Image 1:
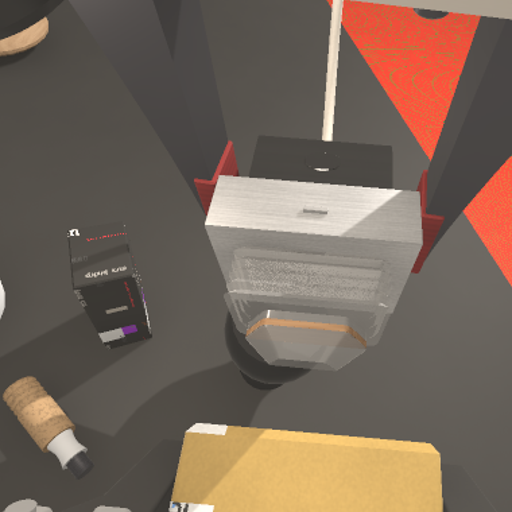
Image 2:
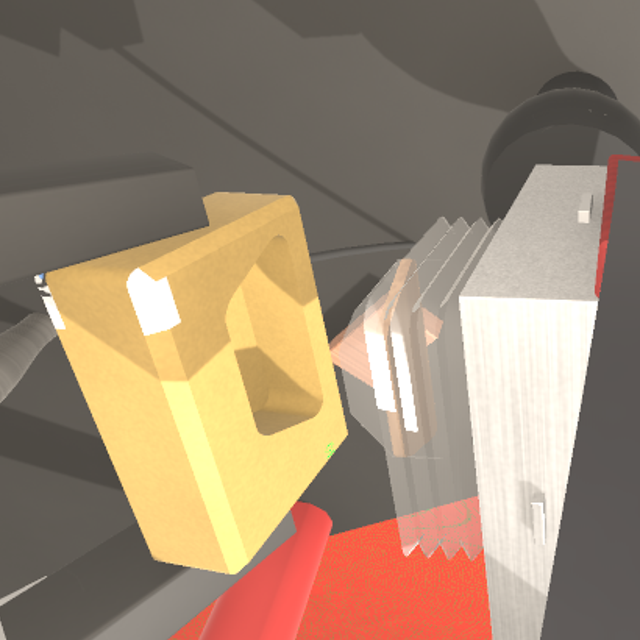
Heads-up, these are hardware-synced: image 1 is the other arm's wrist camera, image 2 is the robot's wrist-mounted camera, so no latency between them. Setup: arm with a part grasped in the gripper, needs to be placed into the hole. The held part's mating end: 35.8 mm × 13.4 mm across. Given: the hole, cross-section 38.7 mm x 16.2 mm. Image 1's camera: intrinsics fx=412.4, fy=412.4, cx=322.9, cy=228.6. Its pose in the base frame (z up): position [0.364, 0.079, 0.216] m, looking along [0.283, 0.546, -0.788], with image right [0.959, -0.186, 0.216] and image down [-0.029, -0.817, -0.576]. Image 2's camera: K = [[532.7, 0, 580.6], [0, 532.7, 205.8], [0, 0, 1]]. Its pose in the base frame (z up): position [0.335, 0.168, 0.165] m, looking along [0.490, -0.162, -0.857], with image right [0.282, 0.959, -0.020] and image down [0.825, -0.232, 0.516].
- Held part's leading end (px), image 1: (302, 364)
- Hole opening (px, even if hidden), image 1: (295, 434)
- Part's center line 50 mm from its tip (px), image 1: (318, 217)
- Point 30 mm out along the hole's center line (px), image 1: (306, 321)
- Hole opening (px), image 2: (276, 349)
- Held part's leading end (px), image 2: (355, 370)
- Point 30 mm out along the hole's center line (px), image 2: (436, 365)
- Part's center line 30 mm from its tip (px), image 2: (534, 379)
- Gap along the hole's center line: 17.1 mm
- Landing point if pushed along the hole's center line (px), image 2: (264, 360)
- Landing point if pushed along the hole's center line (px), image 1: (295, 433)

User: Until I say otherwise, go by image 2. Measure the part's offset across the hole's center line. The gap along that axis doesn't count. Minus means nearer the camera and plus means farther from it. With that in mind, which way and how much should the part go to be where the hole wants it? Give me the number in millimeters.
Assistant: +2.4 mm

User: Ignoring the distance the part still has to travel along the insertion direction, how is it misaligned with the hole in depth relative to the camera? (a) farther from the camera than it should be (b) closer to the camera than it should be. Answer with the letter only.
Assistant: b

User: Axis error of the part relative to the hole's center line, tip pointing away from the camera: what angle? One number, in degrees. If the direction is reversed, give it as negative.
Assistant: -4

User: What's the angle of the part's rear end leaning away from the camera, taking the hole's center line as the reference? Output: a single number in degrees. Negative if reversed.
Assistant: 4

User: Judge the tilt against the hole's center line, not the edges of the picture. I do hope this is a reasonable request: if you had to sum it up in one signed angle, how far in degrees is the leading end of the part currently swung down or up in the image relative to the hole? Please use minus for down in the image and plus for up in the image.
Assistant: -3°

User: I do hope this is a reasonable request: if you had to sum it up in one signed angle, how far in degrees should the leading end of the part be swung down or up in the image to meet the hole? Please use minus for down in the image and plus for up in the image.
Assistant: +3°

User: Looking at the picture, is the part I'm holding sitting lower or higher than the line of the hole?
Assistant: lower

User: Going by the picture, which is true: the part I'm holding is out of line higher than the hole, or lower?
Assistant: lower
